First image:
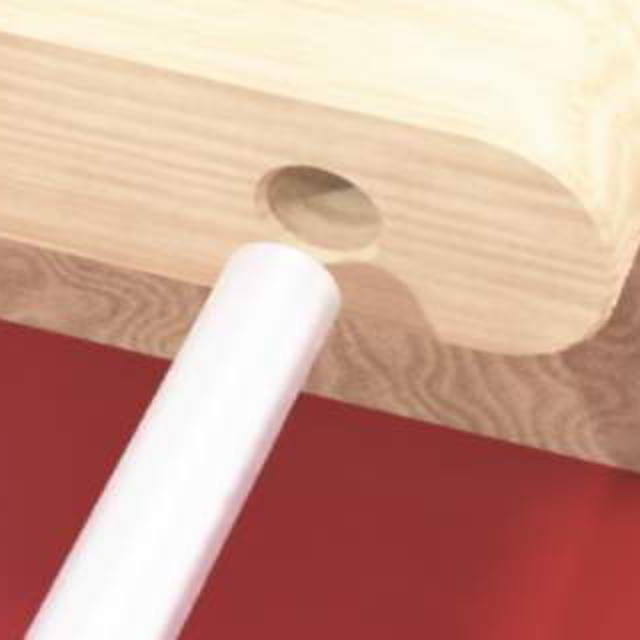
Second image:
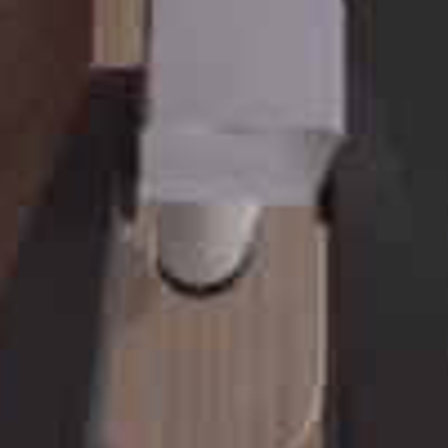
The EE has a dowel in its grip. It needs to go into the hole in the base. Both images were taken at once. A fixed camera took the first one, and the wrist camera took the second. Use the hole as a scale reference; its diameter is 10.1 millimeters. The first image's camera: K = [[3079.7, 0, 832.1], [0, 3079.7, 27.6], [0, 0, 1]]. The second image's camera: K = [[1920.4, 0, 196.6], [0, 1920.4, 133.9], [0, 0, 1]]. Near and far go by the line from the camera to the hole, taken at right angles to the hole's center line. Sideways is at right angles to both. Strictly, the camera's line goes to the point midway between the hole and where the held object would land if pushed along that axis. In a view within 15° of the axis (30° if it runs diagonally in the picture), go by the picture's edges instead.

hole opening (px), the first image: [319, 215]
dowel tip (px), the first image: [284, 285]
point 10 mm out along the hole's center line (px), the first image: [275, 302]
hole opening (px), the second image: [198, 253]
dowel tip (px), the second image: [200, 240]
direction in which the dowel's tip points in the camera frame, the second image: [-0.04, 0.23, 0.97]
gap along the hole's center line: 8 mm
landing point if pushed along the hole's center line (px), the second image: [197, 253]
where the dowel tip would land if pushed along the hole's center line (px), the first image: [319, 216]
